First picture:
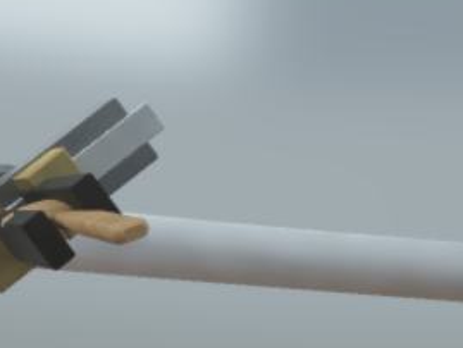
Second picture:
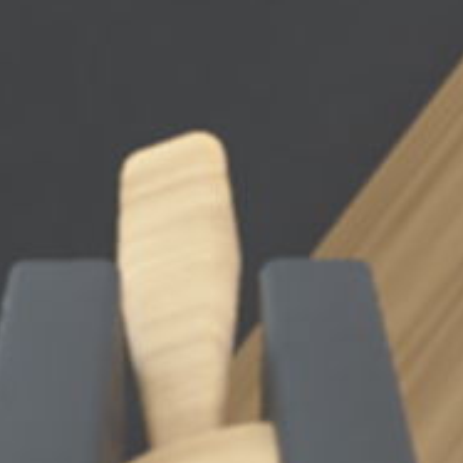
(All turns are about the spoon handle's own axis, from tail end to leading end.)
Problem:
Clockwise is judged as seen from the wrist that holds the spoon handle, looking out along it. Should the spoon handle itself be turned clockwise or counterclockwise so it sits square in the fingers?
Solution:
Clockwise
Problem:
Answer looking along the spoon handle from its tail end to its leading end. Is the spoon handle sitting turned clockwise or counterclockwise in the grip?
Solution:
Counterclockwise
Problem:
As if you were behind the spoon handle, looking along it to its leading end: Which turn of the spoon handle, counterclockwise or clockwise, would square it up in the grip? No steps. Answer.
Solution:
Clockwise
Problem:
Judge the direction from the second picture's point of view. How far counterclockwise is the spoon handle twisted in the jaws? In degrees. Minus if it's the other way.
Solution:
20
